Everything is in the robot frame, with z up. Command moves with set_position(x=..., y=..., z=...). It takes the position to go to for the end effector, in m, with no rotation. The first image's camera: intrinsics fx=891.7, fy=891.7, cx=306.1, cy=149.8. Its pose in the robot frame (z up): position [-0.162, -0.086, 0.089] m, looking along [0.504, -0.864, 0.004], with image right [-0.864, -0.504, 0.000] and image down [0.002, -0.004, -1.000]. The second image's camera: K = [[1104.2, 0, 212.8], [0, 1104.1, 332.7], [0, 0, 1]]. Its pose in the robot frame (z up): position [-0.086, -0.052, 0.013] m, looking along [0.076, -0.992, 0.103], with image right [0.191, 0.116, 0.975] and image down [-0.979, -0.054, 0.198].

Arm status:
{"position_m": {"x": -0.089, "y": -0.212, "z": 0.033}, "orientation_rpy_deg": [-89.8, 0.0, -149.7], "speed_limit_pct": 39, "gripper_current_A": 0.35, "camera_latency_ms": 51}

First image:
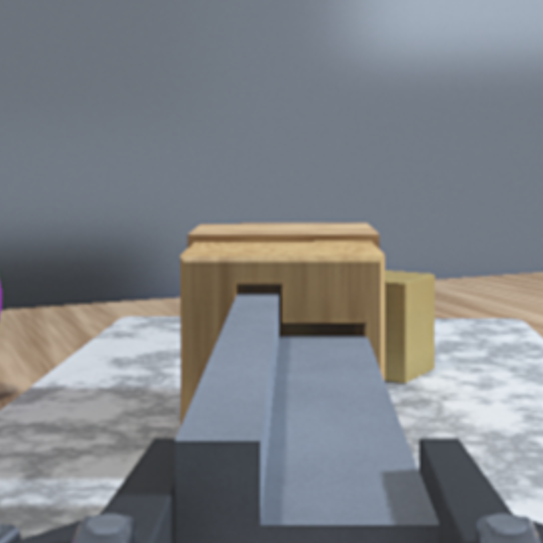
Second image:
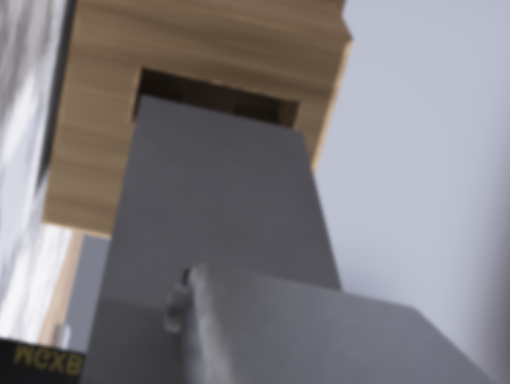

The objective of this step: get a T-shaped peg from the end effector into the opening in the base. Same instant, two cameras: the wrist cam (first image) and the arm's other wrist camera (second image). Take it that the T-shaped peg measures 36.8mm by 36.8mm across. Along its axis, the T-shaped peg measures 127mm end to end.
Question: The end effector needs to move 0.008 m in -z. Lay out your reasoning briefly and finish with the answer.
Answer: Now at {"x": -0.089, "y": -0.212, "z": 0.033}
Move by {"x": 0.000, "y": 0.000, "z": -0.008}
x: -0.089 + 0.000 = -0.089
y: -0.212 + 0.000 = -0.212
z: 0.033 - 0.008 = 0.025
Answer: set_position(x=-0.089, y=-0.212, z=0.025)
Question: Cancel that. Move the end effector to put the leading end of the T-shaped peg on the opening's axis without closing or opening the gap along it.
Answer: set_position(x=-0.089, y=-0.212, z=0.033)
